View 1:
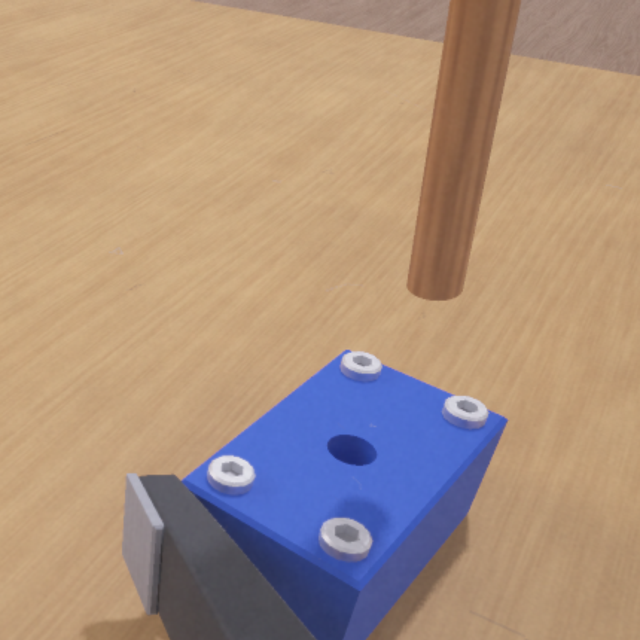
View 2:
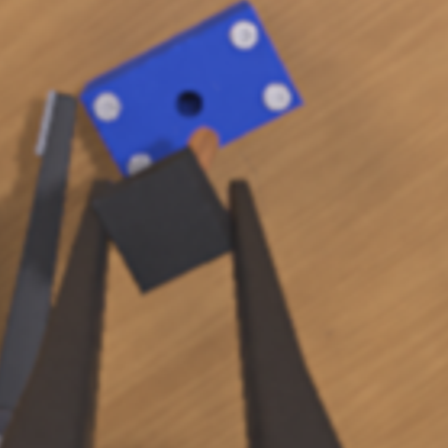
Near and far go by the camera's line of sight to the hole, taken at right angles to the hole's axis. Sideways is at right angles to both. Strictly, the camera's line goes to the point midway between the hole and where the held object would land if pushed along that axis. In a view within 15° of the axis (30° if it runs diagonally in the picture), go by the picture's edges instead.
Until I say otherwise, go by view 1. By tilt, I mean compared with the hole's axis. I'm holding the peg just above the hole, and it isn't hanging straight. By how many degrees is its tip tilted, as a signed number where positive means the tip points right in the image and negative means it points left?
7°

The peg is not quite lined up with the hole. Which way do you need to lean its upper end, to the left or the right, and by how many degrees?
To the right, 7°

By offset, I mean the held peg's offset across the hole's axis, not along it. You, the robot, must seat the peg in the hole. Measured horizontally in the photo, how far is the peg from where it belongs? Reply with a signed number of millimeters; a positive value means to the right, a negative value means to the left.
+4 mm

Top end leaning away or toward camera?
toward

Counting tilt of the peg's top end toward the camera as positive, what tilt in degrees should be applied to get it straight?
-6°

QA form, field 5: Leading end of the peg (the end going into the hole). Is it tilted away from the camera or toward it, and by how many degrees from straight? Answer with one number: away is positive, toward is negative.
6°
